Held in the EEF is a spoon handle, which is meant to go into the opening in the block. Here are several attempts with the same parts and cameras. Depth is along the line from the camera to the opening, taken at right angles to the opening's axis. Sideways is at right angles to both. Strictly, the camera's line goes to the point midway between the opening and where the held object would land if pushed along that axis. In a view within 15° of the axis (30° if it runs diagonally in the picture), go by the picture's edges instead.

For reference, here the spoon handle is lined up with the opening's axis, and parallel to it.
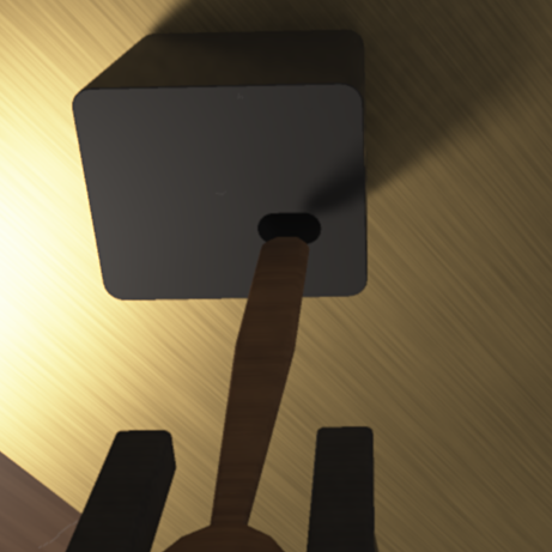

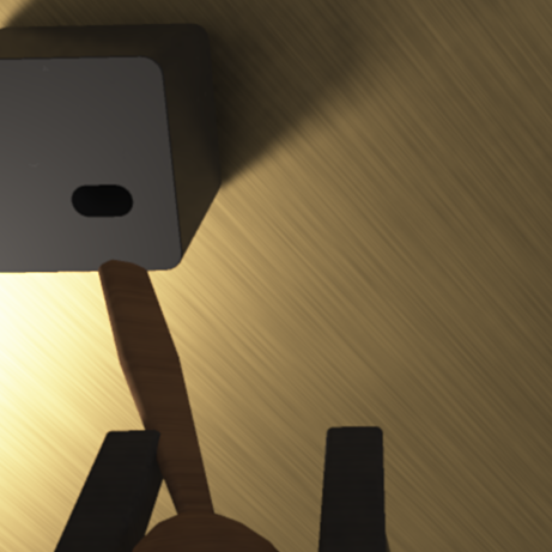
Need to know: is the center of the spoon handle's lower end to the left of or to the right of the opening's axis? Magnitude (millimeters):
Right, 11 mm

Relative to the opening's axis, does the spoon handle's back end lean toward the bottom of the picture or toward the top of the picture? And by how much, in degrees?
Down, 1.2 degrees

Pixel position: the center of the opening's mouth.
[102, 201]

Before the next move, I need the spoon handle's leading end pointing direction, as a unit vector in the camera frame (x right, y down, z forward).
[-0.41, -0.30, 0.86]

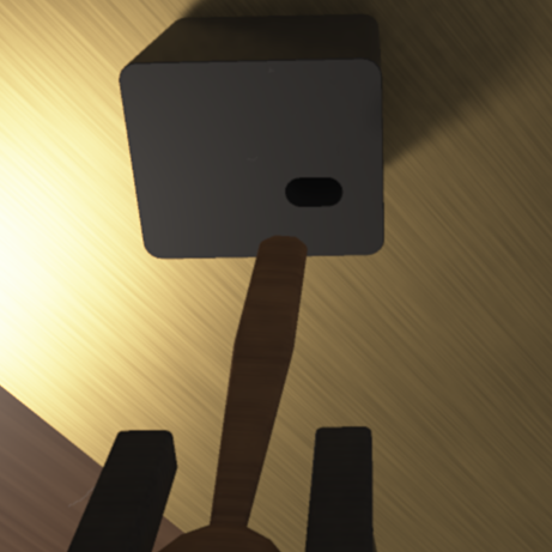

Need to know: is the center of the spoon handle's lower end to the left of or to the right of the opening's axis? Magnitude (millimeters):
Left, 5 mm

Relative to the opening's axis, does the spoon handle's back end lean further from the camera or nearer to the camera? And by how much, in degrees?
Further, 0.3 degrees

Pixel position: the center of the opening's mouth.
[313, 192]

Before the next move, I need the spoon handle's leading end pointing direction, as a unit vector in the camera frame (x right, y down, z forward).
[0.00, -0.38, 0.92]

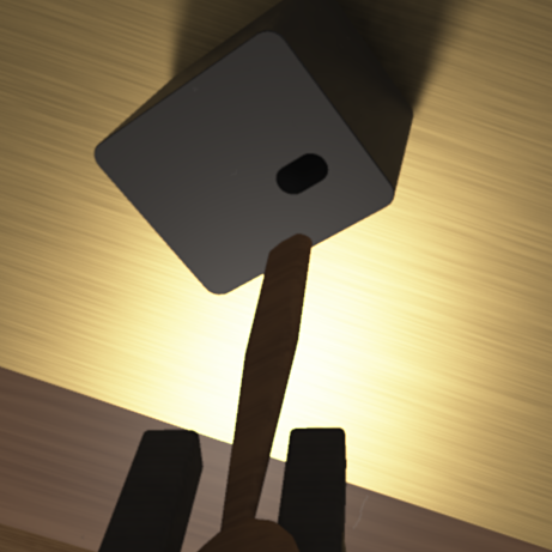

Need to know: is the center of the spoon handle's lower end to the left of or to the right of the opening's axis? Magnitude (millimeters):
Right, 5 mm

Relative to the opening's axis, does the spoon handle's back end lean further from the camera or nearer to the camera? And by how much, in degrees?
Nearer, 6.5 degrees

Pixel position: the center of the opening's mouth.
[301, 174]

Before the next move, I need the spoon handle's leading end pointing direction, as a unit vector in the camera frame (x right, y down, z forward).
[0.00, -0.38, 0.93]

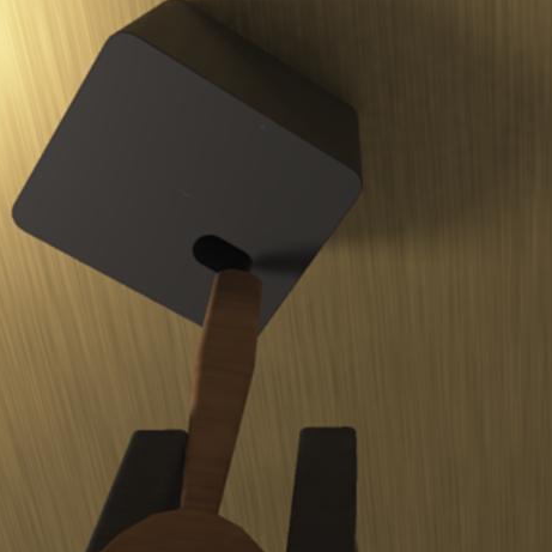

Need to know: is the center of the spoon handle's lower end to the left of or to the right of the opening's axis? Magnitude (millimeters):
Right, 5 mm

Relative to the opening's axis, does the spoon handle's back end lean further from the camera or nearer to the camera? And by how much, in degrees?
Nearer, 6.0 degrees

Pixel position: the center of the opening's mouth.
[222, 257]

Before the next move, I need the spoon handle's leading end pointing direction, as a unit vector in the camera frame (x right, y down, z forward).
[-0.09, -0.25, 0.96]

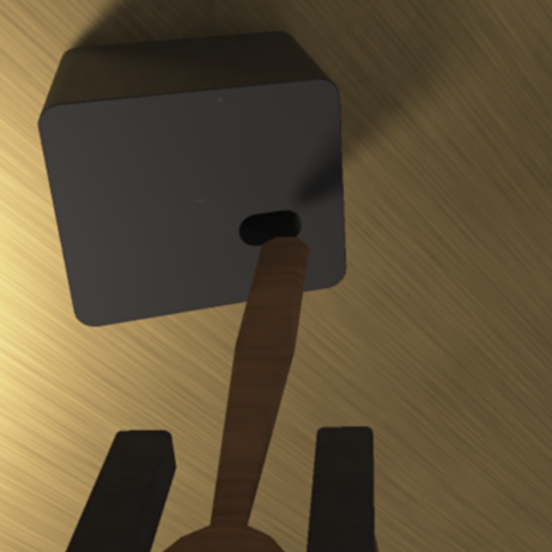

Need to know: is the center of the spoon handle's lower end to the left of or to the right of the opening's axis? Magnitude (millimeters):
Right, 3 mm

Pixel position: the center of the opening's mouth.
[270, 228]

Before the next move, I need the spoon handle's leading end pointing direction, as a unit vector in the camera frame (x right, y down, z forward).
[0.00, -0.38, 0.93]

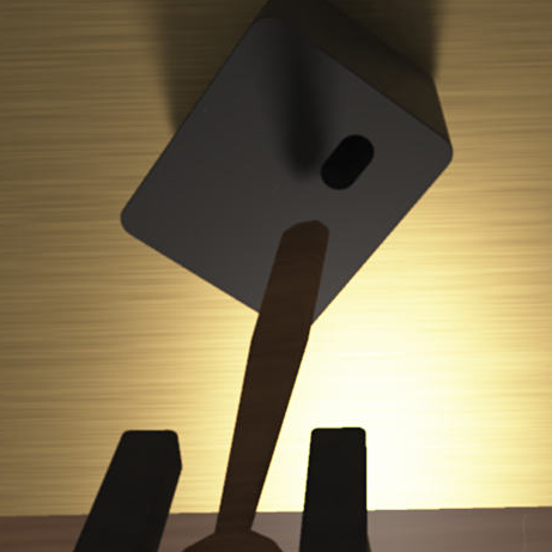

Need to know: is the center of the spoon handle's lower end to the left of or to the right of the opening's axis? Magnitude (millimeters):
Left, 8 mm

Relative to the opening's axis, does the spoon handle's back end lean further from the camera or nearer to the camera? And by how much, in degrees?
Further, 4.4 degrees

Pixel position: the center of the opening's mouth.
[347, 162]

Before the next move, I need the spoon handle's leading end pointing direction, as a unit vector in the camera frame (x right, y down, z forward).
[0.06, -0.44, 0.90]

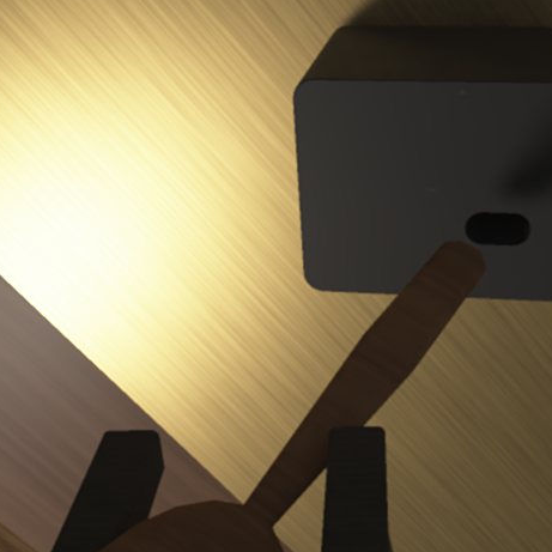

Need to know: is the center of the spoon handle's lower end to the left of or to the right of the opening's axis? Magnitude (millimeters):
Left, 7 mm

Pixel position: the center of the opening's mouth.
[497, 229]

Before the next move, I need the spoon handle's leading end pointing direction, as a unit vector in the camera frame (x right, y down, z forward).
[0.47, -0.36, 0.81]
